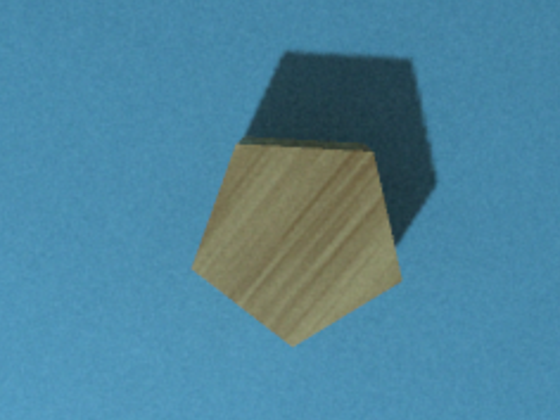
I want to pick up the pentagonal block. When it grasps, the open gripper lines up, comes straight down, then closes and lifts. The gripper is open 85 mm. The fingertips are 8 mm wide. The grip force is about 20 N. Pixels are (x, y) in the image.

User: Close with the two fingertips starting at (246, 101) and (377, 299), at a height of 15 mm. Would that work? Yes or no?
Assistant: Yes
